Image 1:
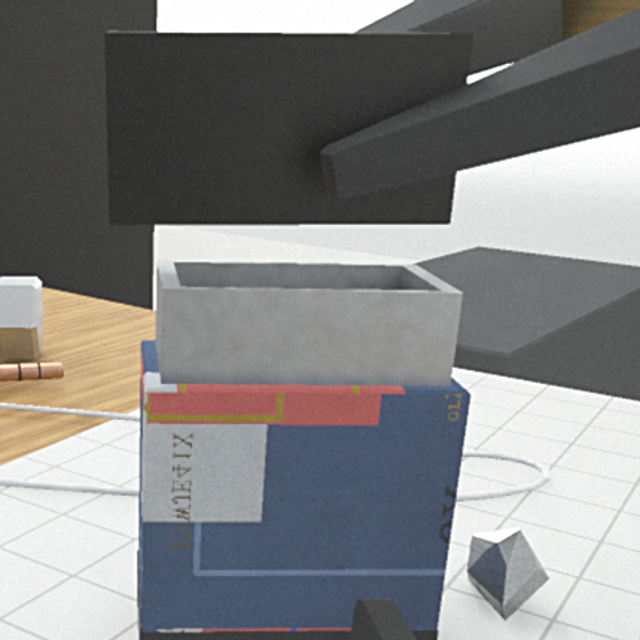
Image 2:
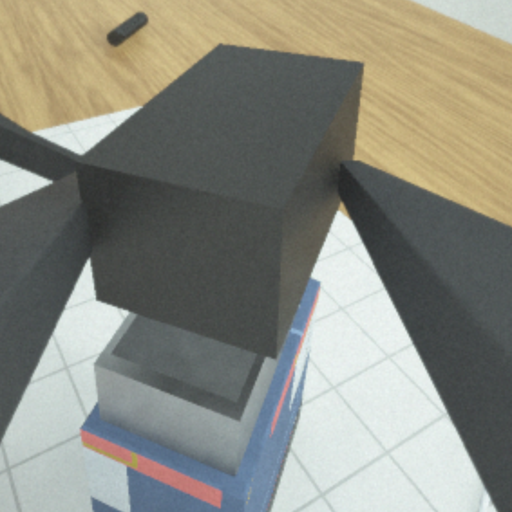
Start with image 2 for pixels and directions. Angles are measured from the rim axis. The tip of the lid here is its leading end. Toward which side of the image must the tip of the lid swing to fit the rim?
Left

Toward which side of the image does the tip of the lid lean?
Right

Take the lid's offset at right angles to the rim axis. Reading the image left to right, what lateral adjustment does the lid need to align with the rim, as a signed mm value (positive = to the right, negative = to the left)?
-4.1 mm

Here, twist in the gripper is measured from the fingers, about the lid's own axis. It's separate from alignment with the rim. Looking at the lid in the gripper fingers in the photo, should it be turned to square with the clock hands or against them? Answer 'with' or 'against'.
against

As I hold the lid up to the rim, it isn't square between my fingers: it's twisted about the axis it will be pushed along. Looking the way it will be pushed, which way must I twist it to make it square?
Counterclockwise

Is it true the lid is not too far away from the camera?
No

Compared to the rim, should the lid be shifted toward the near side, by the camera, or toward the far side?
Toward the near side, 5.2 mm.

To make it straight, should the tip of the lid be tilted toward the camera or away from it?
The tip should be tilted 2° away from the camera.
